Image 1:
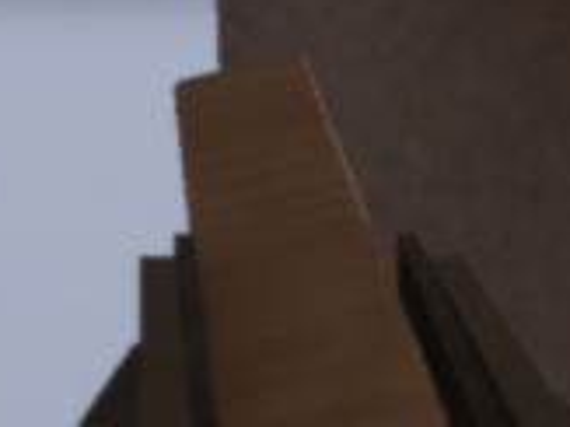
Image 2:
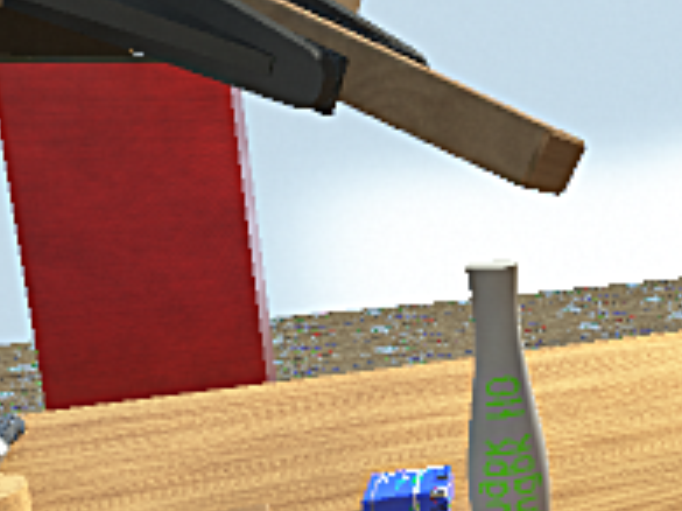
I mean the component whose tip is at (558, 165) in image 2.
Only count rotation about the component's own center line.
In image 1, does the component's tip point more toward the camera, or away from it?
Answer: away
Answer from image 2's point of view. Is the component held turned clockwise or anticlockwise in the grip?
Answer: clockwise
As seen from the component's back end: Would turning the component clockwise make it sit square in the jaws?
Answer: yes
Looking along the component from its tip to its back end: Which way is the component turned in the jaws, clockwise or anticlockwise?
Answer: clockwise
